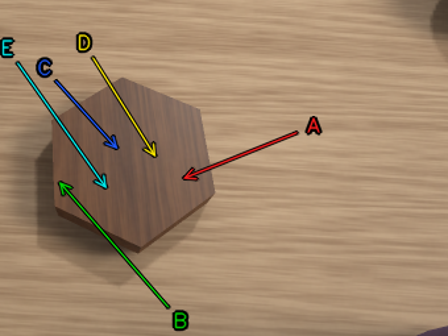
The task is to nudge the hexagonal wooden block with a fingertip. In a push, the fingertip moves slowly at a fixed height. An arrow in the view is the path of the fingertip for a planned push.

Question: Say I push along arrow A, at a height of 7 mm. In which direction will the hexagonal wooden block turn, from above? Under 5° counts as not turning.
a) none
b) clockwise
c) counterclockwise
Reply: b
